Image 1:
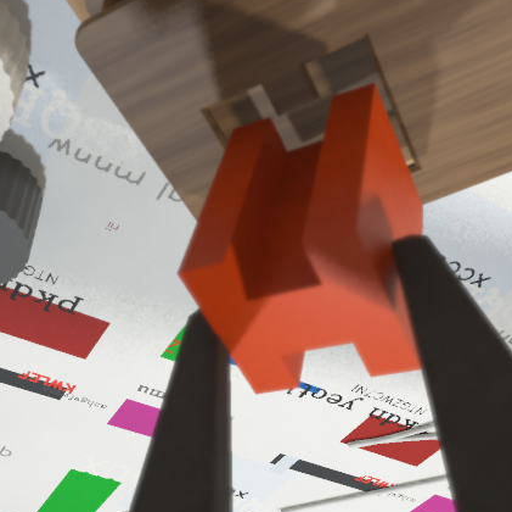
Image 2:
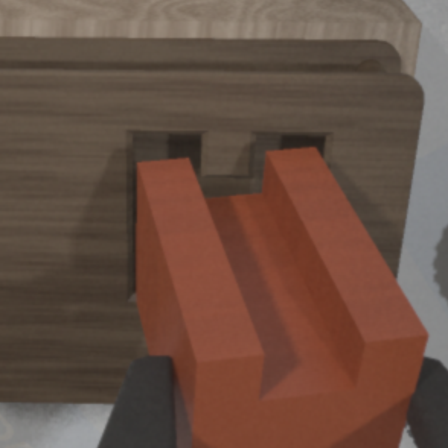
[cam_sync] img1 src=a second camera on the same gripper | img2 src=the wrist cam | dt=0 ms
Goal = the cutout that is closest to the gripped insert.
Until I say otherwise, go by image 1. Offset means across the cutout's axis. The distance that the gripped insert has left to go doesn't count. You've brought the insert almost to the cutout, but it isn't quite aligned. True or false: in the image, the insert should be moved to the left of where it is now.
True
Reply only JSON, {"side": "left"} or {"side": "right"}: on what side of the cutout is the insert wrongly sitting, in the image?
{"side": "right"}
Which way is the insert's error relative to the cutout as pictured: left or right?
Right
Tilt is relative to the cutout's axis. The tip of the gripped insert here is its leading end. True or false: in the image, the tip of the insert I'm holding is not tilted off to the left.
True
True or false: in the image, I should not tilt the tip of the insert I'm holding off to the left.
False
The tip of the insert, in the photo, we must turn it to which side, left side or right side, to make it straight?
left
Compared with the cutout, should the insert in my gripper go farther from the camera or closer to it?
It should go closer to the camera.
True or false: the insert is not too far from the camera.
False
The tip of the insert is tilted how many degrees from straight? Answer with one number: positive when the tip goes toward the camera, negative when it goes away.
-5°
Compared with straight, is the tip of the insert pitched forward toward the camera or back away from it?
The tip is pitched back away from the camera.
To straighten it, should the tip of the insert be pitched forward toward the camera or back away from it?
The tip should be pitched forward toward the camera.
